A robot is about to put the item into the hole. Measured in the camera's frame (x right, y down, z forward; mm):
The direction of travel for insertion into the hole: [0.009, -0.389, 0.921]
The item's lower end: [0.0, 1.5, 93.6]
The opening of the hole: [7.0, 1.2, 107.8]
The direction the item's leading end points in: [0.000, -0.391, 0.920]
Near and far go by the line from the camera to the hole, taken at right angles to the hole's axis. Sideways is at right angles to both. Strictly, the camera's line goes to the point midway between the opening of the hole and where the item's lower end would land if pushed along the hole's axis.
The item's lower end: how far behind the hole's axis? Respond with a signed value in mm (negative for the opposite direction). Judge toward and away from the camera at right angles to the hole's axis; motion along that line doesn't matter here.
-6
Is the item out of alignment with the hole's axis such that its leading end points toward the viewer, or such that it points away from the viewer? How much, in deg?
0°
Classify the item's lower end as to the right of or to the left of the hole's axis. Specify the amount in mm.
left, 7 mm
